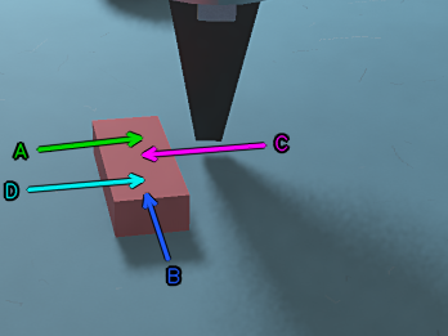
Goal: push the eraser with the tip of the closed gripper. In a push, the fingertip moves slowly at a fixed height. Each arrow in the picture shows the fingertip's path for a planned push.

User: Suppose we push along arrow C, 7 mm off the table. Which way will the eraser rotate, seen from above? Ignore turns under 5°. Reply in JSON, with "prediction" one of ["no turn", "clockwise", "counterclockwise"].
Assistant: {"prediction": "counterclockwise"}

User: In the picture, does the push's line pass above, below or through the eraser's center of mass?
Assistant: Above it

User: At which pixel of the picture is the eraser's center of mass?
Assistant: [138, 172]
